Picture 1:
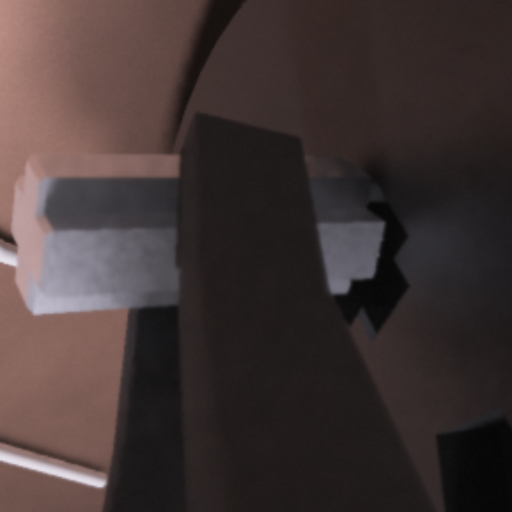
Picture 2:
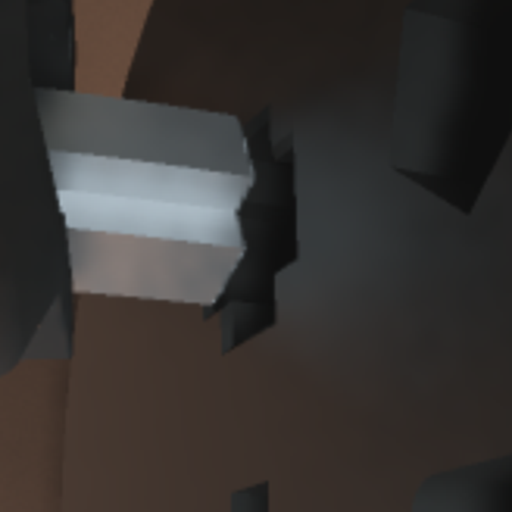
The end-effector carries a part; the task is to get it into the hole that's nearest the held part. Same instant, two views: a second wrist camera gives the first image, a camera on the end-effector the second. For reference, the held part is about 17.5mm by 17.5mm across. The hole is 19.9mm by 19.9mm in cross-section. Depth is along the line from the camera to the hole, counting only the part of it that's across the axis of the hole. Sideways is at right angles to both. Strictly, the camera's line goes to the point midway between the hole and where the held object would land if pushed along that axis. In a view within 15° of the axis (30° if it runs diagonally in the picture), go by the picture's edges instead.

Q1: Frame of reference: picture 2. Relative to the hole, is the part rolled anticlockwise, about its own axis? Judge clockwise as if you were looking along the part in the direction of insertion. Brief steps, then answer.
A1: Across its tip, its midline runs from (190, 263) to (248, 153)
Matched to the hole, that would run from (188, 235) to (252, 182)
So it's rolled about 24° anticlockwise
Answer: yes

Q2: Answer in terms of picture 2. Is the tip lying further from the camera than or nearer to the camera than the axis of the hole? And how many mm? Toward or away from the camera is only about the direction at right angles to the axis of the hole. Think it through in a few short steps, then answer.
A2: Picture 2: tip at (218, 210), hole at (245, 231)
Picture 1: tip at (348, 223), hole at (356, 254)
Let g be the gap along the axis, d the offset away from picture 2's camera, and s the offset downward in picture 2
s ≈ -1.7 mm
In picture 2 it looks 2.8 mm out along the axis: 0.92 g + 0.39 d = 2.8
In picture 1 it looks -4.4 mm across the axis (down is positive): -0.95 d + 0.3 s = -4.4
Solving: g = 1.3 mm, d = 4.1 mm
Answer: 4.1 mm further

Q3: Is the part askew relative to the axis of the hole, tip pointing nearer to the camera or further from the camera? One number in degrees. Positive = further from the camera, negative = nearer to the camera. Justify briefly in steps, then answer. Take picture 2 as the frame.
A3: Tip at (218, 210)
10 mm back along its center line: (119, 197)
If it were straight, that would be at (119, 197)
The difference has a component of 0.0 px further from the camera
At about 3.2 px/mm, that's 0.0 / 3.2 = 0.0 mm
Its tail end leans asin(0.0 / 10) = 0° that way
Answer: 0

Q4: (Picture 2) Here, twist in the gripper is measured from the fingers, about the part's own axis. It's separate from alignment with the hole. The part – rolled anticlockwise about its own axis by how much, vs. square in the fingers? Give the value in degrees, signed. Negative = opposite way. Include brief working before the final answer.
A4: Across its tip, its midline runs from (190, 263) to (248, 153)
Square in the fingers, that would run from (188, 235) to (252, 182)
So it's rolled about 24° anticlockwise
Answer: 24

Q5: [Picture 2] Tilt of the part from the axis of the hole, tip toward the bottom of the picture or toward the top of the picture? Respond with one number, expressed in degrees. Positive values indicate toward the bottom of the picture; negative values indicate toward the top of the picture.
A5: 0
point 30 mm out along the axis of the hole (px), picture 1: (161, 263)
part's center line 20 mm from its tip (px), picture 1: (222, 227)
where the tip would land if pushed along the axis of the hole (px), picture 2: (231, 212)
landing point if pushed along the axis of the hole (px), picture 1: (355, 223)

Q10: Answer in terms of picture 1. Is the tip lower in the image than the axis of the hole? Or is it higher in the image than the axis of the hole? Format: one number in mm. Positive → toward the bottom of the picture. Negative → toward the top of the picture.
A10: -4.4

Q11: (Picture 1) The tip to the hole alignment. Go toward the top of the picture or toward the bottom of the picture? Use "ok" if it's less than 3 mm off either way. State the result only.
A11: down
